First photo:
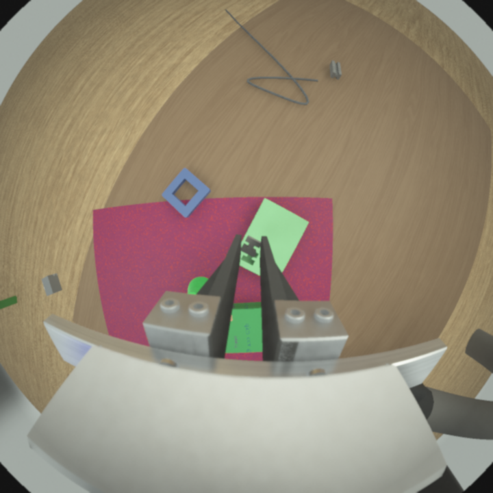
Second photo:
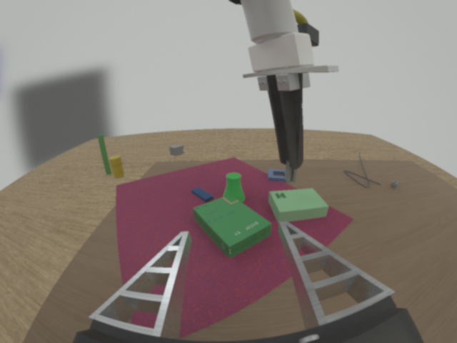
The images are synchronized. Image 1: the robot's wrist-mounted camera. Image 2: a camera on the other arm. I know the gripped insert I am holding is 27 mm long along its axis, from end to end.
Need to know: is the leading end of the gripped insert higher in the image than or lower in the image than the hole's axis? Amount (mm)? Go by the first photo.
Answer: Higher, 14 mm
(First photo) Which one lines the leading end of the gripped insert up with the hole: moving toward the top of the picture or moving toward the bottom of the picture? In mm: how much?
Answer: Down, 14 mm
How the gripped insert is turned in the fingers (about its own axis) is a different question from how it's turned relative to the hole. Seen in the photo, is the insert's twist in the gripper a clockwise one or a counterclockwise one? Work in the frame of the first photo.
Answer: It's a clockwise twist.
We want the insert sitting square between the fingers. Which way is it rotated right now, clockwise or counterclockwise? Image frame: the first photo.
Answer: Right now it's rotated clockwise, by 24.2°.
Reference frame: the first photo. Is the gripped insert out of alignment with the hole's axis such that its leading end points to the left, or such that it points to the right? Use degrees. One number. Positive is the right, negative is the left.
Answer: 0.0
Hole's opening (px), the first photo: (249, 256)
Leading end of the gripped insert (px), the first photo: (251, 244)
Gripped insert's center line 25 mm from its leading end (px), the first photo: (250, 246)
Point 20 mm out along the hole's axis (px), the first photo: (249, 259)
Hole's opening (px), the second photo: (280, 195)
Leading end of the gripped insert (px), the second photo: (289, 180)
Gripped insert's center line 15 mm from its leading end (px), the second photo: (291, 170)
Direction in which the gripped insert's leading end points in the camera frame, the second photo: [0.02, 0.92, 0.40]
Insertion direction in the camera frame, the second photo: [0.02, 0.92, 0.40]
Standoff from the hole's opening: 20 mm
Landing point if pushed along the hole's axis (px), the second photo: (288, 193)
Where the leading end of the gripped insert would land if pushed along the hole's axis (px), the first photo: (251, 242)
